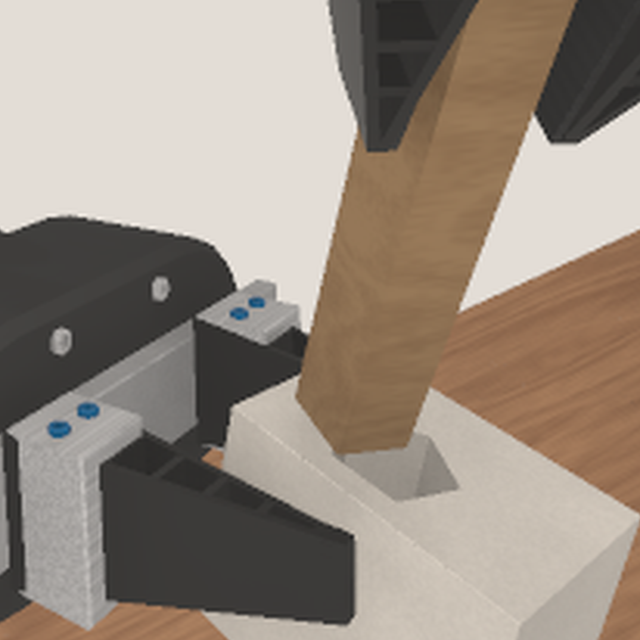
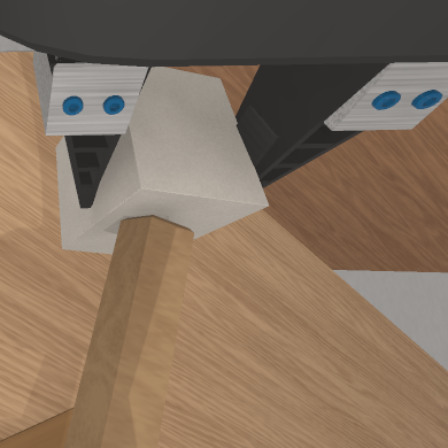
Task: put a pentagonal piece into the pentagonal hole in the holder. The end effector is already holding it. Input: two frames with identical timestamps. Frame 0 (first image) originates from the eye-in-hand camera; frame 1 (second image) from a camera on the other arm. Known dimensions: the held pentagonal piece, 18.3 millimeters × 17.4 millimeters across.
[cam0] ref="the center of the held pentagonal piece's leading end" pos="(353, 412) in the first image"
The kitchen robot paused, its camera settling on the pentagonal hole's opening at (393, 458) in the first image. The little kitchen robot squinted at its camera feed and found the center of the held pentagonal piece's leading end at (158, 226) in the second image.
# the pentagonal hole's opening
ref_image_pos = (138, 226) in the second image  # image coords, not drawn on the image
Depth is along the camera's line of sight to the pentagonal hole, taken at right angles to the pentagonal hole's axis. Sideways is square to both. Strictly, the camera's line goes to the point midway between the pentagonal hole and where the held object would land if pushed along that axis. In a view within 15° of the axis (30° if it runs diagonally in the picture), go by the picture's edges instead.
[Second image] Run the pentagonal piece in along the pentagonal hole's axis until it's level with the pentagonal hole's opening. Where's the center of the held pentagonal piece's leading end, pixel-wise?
(156, 216)
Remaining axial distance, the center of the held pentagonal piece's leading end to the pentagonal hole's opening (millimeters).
3 mm
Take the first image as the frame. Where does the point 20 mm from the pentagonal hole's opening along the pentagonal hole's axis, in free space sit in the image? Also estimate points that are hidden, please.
(420, 350)
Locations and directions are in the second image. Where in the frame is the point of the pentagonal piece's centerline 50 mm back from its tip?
(114, 429)
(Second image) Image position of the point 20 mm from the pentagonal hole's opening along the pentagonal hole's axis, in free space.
(150, 296)
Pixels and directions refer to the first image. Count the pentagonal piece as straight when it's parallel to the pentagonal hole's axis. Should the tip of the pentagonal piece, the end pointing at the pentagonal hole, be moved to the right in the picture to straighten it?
Yes
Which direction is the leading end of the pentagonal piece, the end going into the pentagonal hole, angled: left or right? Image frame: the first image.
left
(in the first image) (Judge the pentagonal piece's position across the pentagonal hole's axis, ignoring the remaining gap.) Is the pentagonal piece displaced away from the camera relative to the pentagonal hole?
Yes
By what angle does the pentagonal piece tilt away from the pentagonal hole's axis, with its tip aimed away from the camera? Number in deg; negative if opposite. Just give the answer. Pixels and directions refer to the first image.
20
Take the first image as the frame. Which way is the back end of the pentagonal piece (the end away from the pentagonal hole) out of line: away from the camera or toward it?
Toward it
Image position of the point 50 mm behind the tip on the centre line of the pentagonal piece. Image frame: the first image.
(418, 196)
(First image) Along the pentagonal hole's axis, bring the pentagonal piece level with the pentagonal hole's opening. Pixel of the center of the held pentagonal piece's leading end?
(349, 427)
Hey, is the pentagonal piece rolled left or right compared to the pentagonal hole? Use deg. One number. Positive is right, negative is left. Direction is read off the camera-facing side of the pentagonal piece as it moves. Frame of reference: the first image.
-12
